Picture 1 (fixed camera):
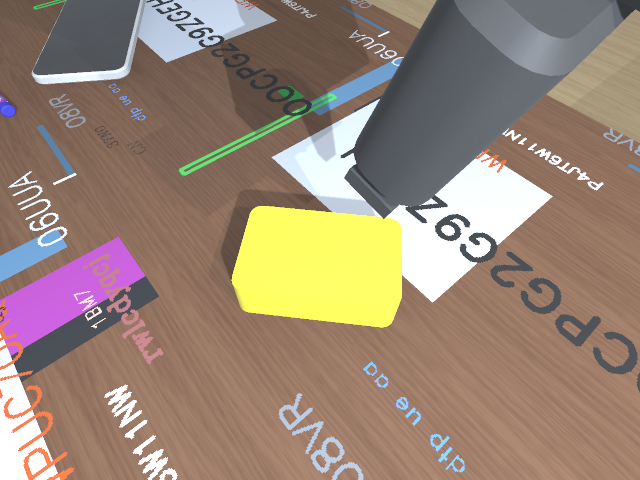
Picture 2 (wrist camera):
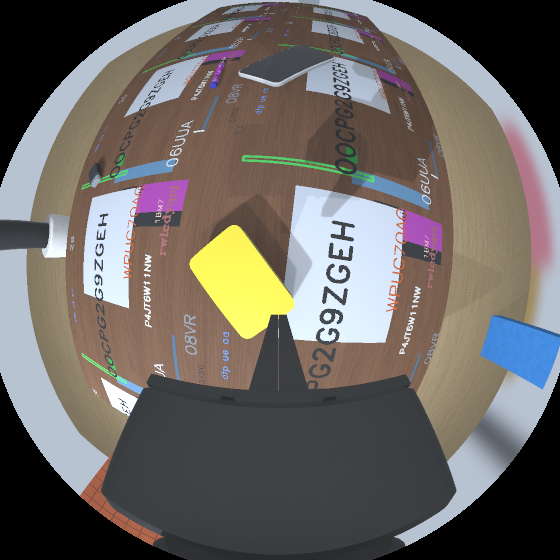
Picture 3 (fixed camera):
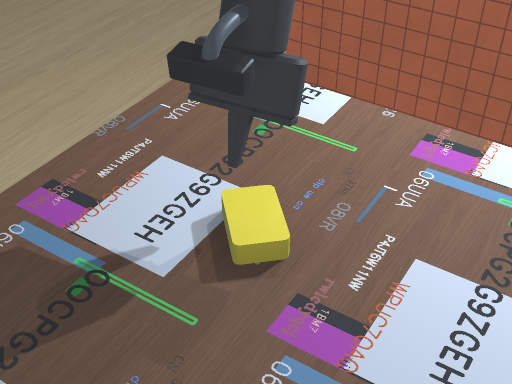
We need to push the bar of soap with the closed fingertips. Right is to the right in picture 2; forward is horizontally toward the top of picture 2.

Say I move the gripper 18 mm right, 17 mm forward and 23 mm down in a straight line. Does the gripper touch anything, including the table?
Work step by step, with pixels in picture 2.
Path of the gripper's tip: [278, 317] to [303, 285]
Height above the table: 58 mm to 35 mm
Nothing is in the way.
Answer: No.
